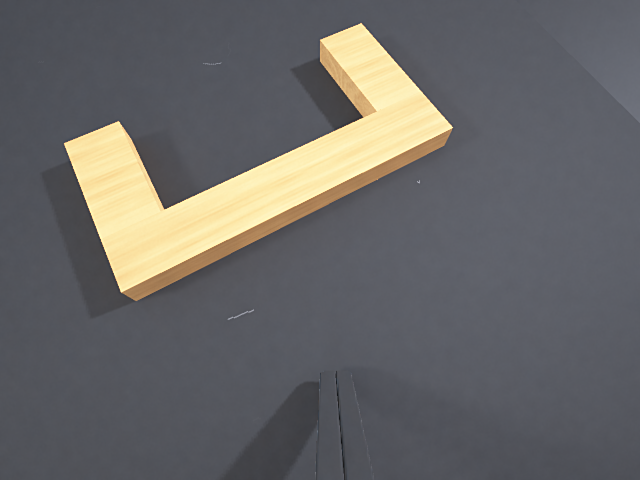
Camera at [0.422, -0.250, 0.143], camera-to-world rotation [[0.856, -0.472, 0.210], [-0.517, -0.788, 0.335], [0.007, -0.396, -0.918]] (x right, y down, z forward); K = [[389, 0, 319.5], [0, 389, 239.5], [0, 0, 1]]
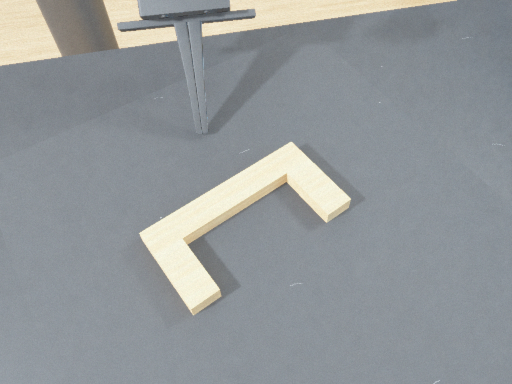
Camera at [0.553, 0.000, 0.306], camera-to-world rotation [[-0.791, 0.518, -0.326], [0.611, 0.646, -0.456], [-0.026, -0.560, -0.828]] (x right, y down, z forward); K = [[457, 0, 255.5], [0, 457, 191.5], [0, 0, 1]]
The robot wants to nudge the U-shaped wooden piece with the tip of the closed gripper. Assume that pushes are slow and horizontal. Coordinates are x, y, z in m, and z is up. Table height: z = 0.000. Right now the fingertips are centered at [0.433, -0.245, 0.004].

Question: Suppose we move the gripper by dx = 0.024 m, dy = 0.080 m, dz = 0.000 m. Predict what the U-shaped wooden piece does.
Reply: It slides along with almost no turn.

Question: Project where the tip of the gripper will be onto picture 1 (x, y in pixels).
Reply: [282, 172]

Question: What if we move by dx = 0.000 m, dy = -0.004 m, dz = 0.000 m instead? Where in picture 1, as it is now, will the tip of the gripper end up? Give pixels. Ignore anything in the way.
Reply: [342, 386]

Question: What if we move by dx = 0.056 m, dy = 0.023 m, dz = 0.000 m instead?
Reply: [427, 243]
